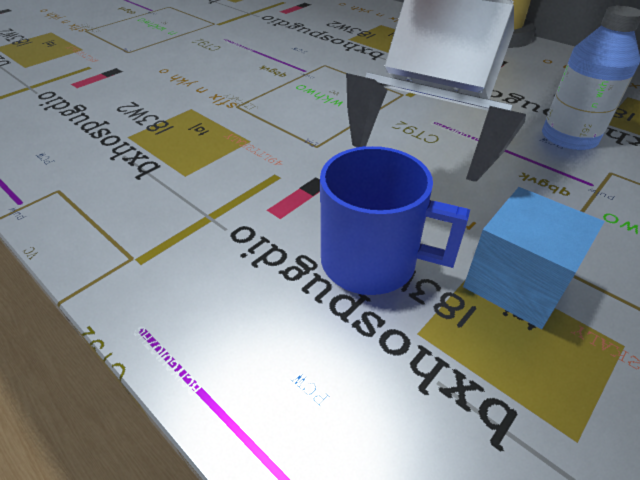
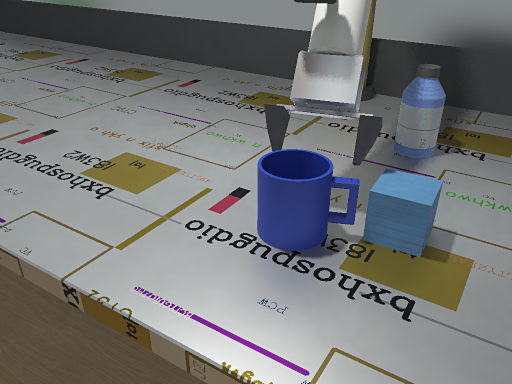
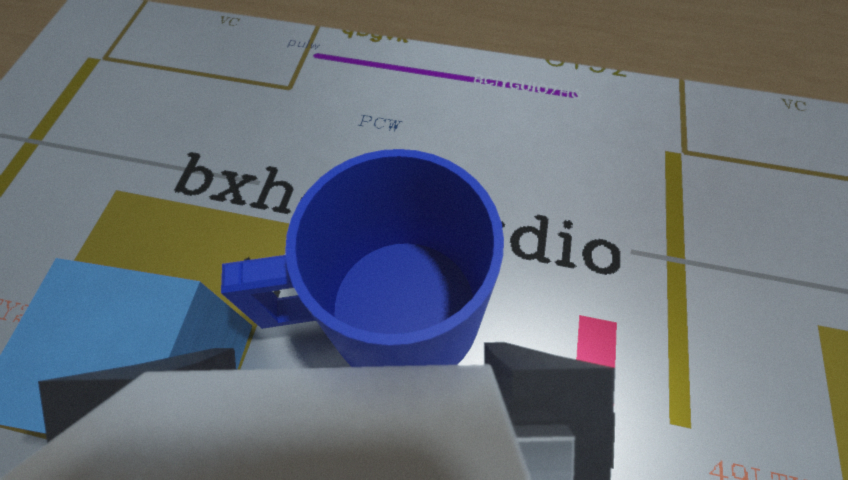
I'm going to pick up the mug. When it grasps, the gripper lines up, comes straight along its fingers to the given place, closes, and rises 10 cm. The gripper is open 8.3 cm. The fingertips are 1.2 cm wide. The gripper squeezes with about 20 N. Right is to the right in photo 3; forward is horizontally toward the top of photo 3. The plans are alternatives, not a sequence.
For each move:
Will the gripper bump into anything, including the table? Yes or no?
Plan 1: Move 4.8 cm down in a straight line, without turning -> No
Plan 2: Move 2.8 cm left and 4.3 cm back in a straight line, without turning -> No
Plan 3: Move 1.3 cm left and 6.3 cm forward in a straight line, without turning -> Yes
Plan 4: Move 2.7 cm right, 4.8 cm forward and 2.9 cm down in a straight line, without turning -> Yes
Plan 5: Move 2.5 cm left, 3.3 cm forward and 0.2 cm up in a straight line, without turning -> Yes
